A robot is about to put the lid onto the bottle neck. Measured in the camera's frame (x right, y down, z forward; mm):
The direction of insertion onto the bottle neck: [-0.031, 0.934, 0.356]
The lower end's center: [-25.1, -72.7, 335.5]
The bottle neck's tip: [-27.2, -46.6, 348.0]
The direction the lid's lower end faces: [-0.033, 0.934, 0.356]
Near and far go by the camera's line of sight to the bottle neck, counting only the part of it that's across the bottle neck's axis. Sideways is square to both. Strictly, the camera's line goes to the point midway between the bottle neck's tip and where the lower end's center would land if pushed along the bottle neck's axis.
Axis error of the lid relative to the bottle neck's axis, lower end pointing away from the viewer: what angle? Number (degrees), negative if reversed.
0
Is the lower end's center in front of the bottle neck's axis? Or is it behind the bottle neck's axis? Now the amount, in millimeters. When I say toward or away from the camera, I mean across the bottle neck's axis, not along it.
In front, 2.5 mm
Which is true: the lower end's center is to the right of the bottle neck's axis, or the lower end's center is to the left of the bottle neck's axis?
Right
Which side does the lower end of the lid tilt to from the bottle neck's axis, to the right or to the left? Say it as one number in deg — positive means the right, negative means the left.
0
